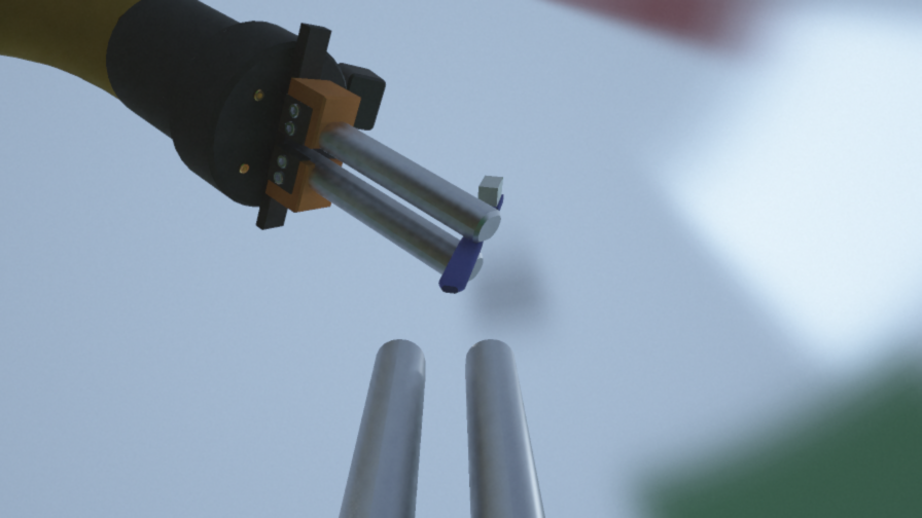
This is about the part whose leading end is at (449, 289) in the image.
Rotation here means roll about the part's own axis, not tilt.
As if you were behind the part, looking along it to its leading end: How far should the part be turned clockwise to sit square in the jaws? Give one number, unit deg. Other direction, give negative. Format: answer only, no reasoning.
-17

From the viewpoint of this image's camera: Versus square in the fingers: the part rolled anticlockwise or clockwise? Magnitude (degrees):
17° anticlockwise

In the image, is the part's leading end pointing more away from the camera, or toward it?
toward

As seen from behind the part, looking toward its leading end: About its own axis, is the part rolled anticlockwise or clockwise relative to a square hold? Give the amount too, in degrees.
17° clockwise

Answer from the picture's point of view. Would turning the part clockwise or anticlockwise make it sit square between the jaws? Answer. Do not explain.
clockwise
